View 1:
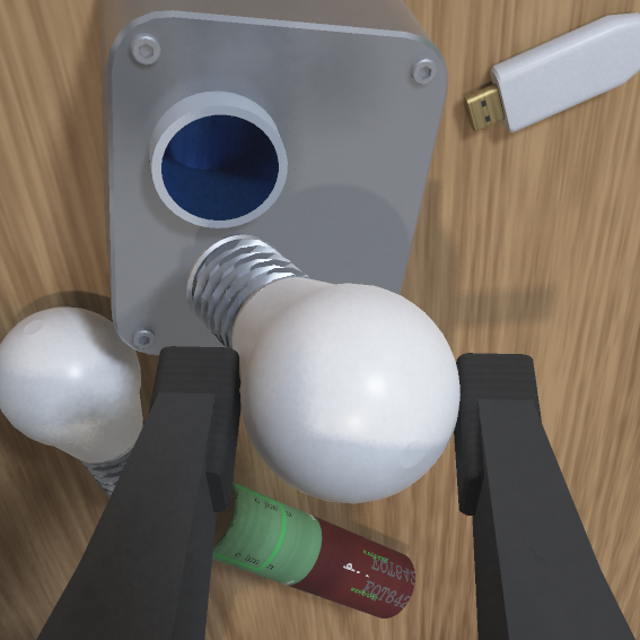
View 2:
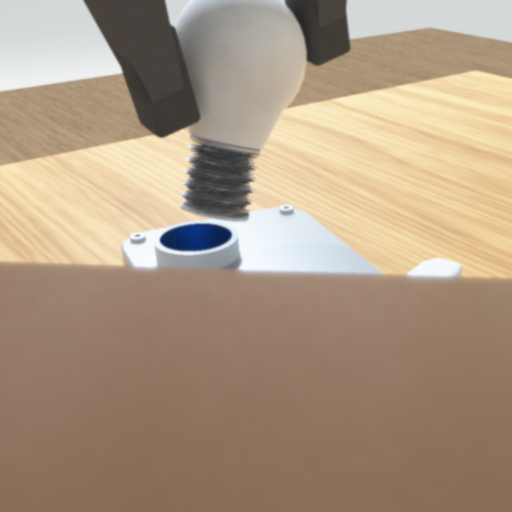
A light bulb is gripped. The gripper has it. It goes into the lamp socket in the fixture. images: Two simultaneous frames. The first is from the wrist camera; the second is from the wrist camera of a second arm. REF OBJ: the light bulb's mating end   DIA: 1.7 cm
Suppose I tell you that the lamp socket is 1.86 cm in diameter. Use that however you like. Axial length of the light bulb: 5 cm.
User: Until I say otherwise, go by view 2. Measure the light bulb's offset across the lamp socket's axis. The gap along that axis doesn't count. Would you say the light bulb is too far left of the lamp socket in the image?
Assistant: No
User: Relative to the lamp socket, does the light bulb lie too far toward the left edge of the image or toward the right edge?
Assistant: It lies too far toward the right edge.
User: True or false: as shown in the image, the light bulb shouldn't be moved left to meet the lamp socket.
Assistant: False
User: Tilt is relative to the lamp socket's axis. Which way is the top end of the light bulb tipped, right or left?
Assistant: It's tipped right.
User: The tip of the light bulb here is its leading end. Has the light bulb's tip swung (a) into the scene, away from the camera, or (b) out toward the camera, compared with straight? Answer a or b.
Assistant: b
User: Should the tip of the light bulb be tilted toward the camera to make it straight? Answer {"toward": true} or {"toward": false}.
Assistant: {"toward": false}
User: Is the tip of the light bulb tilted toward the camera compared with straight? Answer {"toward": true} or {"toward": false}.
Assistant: {"toward": true}
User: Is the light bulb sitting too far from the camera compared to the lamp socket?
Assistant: No
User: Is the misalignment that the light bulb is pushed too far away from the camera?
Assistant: No
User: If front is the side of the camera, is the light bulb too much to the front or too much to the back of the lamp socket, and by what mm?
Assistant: Too much to the front, 12.8 mm.
